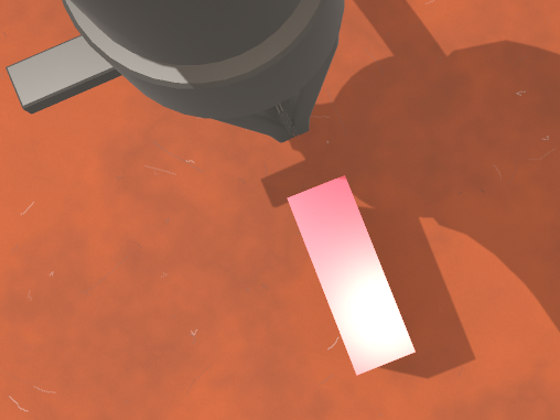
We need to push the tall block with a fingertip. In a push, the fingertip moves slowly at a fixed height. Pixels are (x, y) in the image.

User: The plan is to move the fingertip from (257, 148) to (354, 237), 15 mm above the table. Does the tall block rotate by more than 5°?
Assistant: Yes.
